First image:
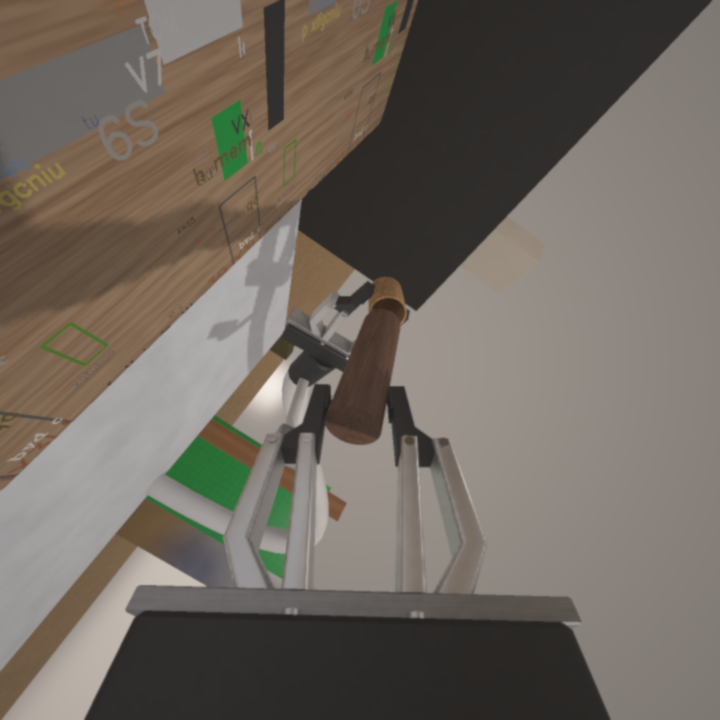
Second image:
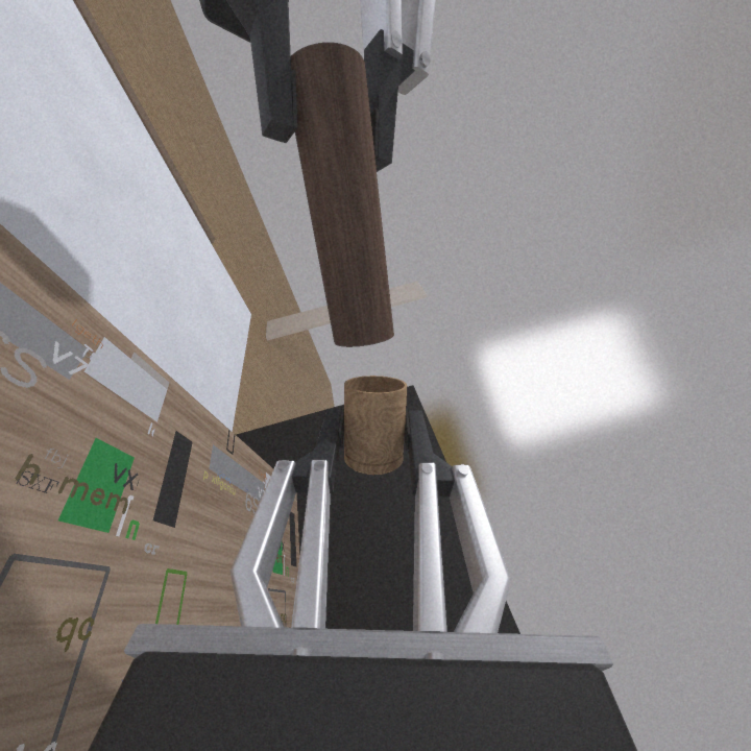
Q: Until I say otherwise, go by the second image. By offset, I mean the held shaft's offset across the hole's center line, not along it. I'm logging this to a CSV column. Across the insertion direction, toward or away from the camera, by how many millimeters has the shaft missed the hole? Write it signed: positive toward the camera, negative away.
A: 1.8
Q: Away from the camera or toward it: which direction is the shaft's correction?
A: Away from the camera.
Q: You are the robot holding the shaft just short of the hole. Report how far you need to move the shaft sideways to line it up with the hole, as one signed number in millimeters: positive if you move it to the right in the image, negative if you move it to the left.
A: +6.2 mm
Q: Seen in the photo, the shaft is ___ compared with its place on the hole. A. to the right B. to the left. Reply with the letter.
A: B
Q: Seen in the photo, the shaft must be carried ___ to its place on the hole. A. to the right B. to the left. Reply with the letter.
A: A
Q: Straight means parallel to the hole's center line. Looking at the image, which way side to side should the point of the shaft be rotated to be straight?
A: Left
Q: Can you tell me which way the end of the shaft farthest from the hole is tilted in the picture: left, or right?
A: Left
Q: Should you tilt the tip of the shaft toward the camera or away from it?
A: toward
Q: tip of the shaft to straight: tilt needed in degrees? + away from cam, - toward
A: -6°
